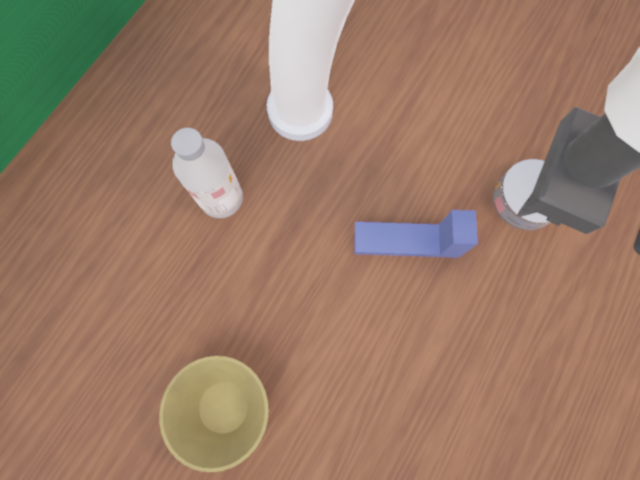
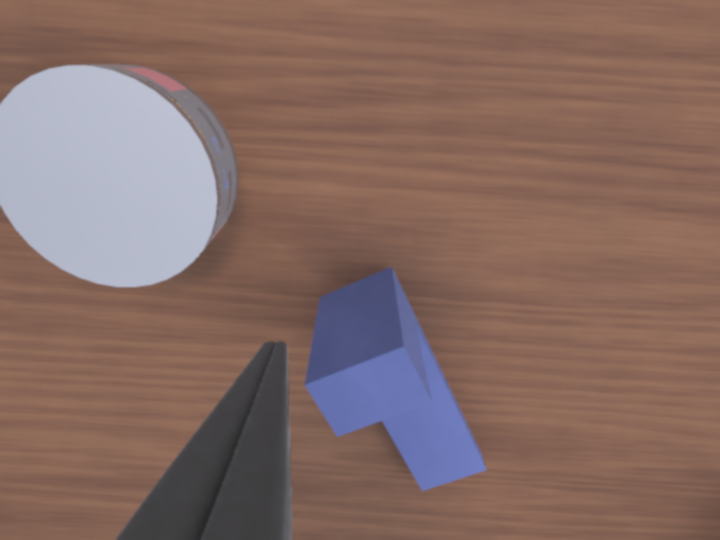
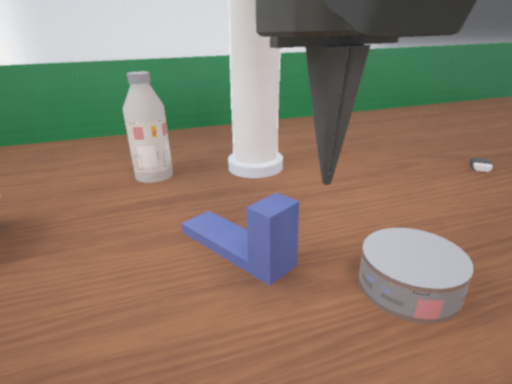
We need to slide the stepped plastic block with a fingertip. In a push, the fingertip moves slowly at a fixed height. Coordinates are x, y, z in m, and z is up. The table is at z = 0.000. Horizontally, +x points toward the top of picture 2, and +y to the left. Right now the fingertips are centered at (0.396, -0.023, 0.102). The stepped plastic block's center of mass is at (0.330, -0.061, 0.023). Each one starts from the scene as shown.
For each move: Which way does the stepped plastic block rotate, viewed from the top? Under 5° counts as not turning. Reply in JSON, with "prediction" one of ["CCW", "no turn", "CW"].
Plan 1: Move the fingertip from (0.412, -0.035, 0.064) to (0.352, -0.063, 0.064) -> {"prediction": "CW"}
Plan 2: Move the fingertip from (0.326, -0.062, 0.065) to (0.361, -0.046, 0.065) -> {"prediction": "no turn"}
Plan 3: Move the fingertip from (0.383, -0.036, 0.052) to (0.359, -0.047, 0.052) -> {"prediction": "no turn"}
